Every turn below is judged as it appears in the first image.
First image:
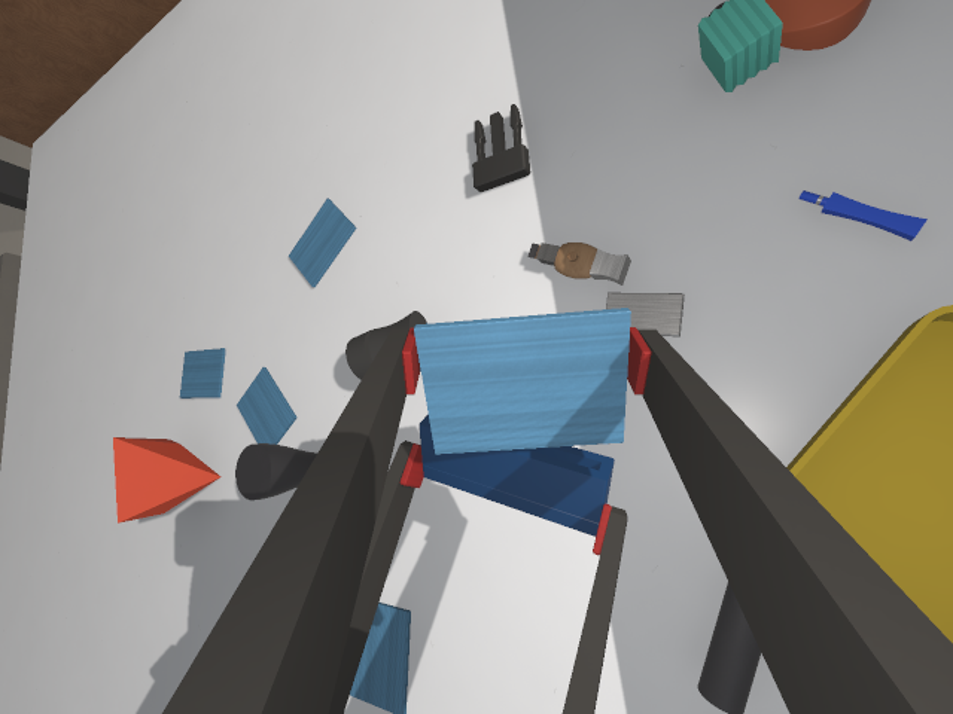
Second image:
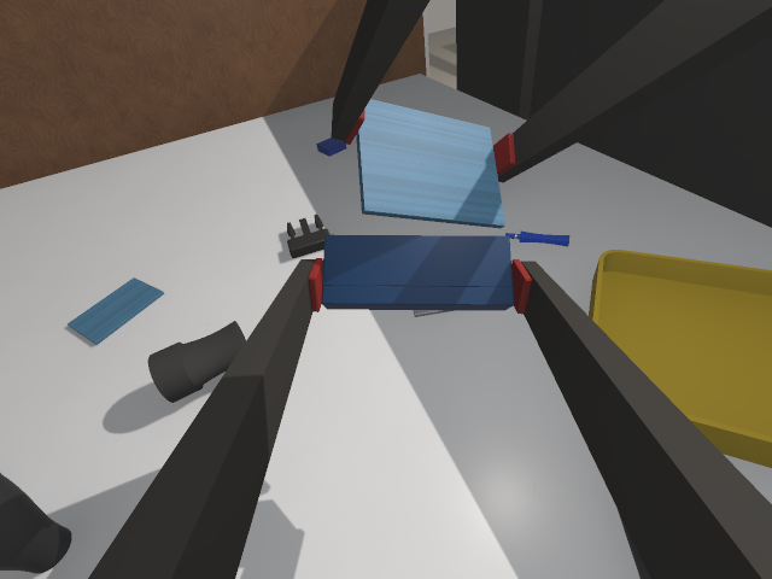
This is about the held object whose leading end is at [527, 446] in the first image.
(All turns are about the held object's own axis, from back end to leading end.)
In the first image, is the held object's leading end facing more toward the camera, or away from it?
away
